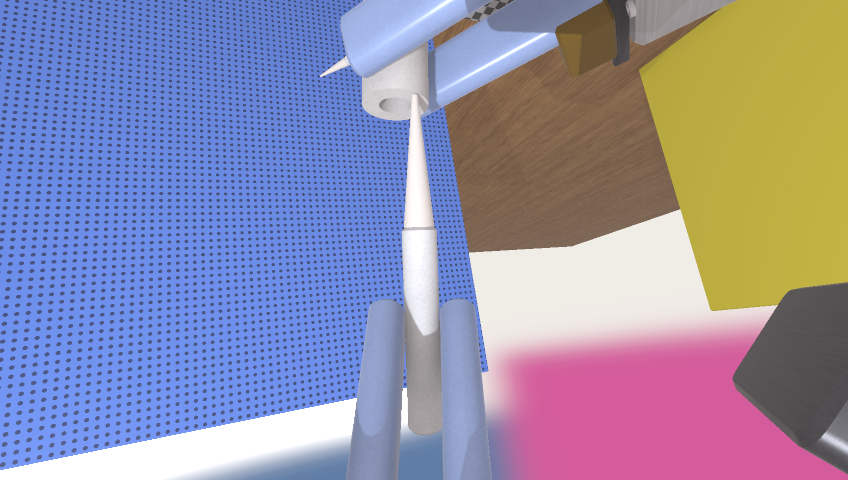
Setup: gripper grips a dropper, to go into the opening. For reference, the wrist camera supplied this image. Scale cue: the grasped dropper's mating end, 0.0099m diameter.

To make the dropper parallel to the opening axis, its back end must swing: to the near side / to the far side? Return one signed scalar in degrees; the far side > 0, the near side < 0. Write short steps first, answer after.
If it were straight, the dropper would be seen about 62° from end-on
It's seen about 70° from end-on
Its back end leans 70 - 62 = 8° to the far side, so its leading end points to the near side
Answer: -8
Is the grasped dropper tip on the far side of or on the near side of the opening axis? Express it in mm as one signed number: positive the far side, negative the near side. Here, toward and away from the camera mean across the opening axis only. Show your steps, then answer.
Leading end at [414, 95], opening at [395, 105]
Gap along the axis ≈ 0.9 mm
Pushed straight in, it lands at [414, 92]
Its miss has a component of 13.0 px to the near side
Scale that way ≈ 1.49 px/mm
Offset = 13.0 / 1.49 = 8.7 mm
Answer: -8.7
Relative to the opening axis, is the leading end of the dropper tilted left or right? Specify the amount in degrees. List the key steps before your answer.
Leading end at [414, 95]
50 mm back along its center line: [419, 250]
If it were straight, that would be at [416, 249]
The difference has a component of 4.5 px right
At about 3.18 px/mm, that's 4.5 / 3.18 = 1.4 mm
Its back end leans asin(1.4 / 50) = 2° that way, so its leading end points left
Answer: 2° left
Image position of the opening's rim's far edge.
[395, 113]
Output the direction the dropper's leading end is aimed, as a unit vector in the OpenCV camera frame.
[-0.03, -1.00, -0.01]
